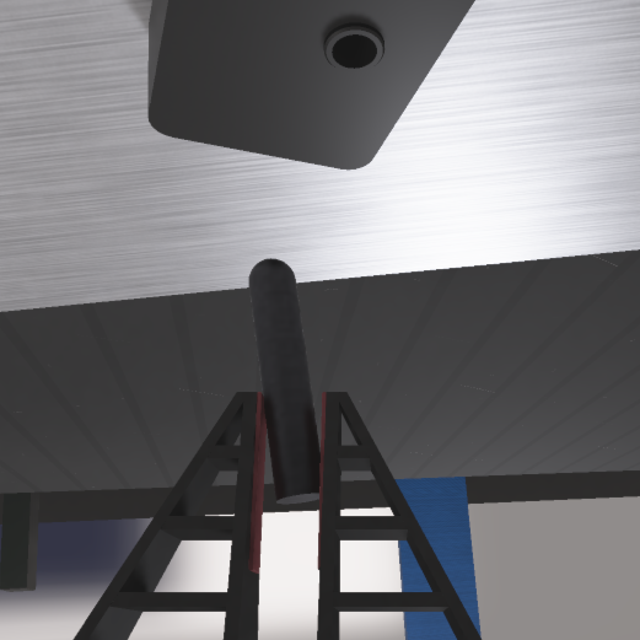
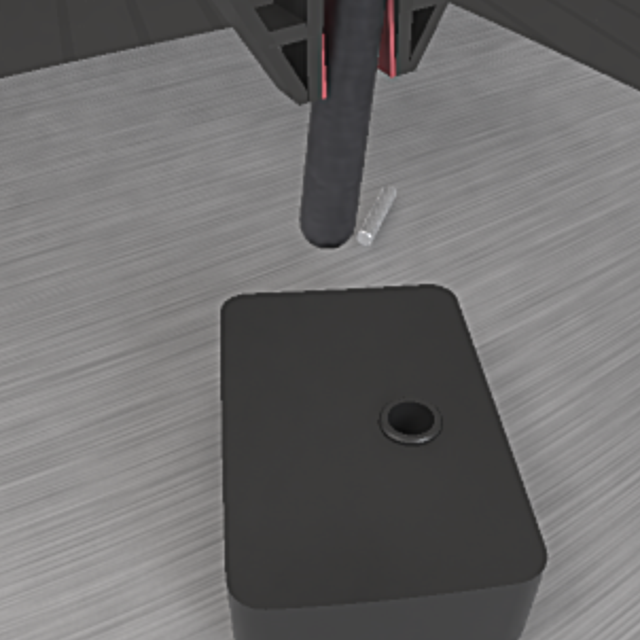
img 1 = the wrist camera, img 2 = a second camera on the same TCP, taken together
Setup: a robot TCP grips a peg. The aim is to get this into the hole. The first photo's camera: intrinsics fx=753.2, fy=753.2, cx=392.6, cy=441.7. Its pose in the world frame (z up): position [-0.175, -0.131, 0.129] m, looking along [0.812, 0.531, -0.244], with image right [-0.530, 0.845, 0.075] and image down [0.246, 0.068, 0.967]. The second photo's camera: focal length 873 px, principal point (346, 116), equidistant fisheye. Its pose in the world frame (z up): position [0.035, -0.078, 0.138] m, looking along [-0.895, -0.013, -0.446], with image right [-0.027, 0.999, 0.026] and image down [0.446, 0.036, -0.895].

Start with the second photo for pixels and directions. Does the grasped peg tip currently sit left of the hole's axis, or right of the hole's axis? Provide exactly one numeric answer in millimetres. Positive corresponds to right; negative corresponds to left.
-15
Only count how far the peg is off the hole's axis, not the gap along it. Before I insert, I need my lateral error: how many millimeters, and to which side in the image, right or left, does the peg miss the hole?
15 mm, left
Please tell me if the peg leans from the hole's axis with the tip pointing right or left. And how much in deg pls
Left, 5 deg
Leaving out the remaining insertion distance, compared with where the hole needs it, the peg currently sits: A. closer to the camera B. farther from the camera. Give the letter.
A
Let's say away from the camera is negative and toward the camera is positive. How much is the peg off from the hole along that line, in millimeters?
+8 mm
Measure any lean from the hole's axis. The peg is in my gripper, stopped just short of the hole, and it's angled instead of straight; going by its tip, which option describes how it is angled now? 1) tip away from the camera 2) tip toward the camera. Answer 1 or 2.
2
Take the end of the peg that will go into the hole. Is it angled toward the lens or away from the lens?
Toward the lens
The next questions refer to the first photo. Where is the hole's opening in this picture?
(354, 52)
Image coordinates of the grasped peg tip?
(269, 261)
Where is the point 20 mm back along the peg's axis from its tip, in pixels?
(284, 371)
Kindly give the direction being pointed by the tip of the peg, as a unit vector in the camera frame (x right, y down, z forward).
[-0.16, -0.96, 0.22]
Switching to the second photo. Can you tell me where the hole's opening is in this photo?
(411, 418)
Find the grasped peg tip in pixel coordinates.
(324, 244)
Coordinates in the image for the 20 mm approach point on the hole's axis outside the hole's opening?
(419, 334)
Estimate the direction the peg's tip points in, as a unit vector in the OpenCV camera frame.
[-0.11, 0.90, 0.42]
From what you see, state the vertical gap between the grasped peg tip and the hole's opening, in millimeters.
43 mm
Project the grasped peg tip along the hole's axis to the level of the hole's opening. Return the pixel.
(322, 446)
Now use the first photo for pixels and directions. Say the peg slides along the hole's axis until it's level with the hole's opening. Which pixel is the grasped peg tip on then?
(261, 50)
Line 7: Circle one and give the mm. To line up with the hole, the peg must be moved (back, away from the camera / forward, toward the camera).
Back, away from the camera, 1 mm
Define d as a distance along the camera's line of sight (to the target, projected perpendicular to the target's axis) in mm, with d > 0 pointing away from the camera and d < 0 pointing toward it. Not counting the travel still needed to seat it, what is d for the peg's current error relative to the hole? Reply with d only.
-1
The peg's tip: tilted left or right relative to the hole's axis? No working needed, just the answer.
Left
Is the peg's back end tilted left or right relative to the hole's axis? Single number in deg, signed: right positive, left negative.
5
